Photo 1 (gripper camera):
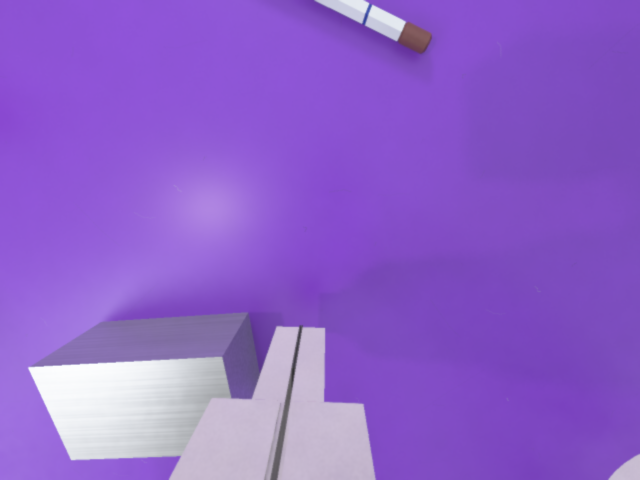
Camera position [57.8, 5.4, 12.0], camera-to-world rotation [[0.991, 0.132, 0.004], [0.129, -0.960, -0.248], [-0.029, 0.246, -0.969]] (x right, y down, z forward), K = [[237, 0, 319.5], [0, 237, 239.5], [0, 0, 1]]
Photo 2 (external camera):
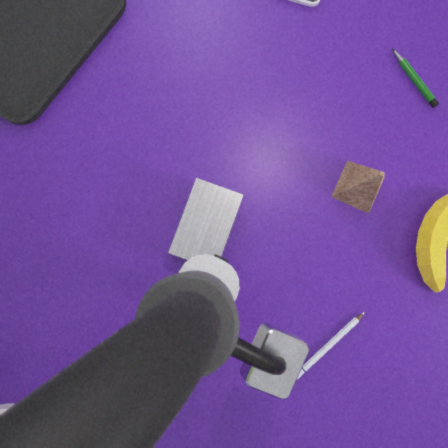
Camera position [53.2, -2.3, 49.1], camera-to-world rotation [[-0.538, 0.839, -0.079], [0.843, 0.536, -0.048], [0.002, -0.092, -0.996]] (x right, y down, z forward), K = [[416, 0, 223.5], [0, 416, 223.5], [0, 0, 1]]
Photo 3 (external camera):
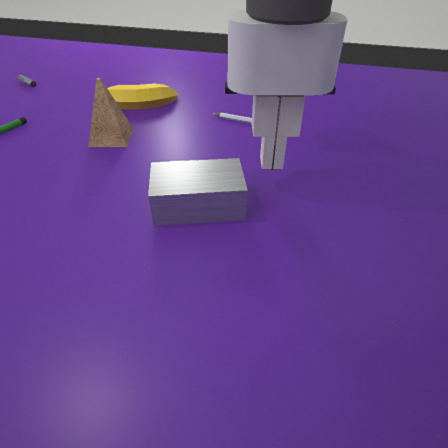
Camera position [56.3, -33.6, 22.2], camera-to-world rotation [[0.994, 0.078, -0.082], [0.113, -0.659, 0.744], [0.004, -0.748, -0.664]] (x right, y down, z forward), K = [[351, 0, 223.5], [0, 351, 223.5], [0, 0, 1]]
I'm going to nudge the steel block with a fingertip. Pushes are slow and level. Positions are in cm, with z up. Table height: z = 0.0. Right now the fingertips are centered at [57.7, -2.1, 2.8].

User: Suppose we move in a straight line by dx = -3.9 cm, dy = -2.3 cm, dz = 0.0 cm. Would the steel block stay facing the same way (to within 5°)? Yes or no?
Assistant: Yes

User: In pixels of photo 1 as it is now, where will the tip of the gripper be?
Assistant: [215, 377]

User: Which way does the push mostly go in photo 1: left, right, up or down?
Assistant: left

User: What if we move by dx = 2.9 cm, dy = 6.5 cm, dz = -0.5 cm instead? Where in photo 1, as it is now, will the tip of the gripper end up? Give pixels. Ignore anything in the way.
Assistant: [392, 212]

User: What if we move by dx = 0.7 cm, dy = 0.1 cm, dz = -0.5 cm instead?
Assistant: [317, 340]

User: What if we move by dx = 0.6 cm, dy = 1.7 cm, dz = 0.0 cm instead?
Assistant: [318, 316]

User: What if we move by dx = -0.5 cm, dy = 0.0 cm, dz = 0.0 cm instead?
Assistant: [291, 346]

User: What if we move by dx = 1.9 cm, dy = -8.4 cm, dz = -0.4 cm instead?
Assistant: [319, 475]
